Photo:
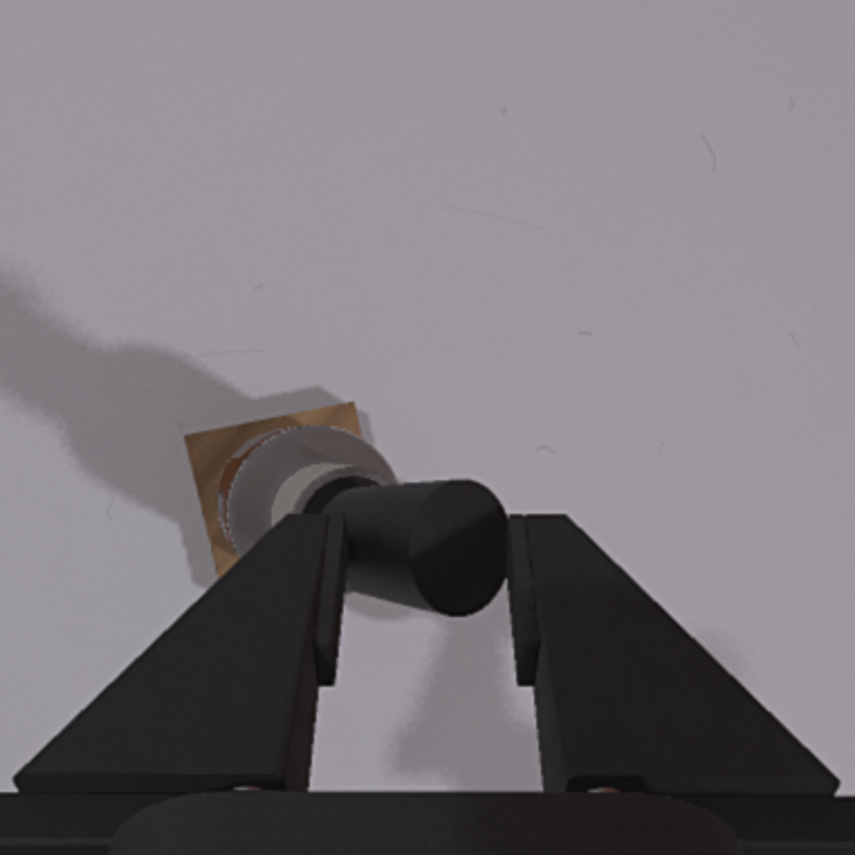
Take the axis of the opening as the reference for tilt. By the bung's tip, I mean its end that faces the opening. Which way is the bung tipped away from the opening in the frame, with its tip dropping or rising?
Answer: dropping
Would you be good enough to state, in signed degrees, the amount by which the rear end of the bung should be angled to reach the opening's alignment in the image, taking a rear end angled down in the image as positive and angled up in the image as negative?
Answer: +2°
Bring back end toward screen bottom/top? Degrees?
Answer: Toward screen bottom, 2°
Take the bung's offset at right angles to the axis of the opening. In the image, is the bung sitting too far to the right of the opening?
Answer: No
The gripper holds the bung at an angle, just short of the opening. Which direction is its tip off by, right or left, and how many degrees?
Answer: Left, 23 degrees
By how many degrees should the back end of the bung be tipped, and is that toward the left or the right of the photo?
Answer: 23°, toward the left.
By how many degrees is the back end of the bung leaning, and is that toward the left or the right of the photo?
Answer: 23°, toward the right.
